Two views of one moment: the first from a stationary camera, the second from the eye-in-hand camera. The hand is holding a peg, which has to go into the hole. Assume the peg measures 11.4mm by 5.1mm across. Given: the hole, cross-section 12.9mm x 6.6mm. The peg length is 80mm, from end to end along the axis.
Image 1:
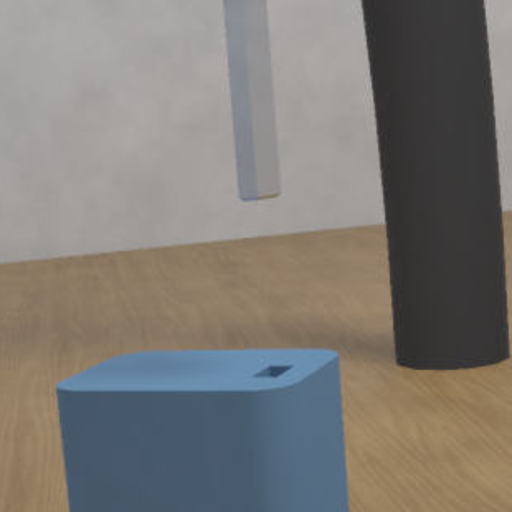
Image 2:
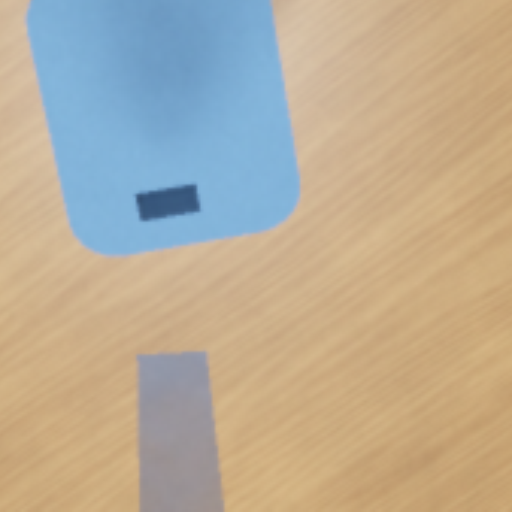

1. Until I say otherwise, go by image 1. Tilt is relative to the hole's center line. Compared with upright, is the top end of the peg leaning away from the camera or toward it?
away
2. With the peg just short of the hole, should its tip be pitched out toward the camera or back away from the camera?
Back away from the camera
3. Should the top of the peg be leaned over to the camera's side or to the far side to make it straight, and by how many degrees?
To the camera's side, 2.5 degrees.
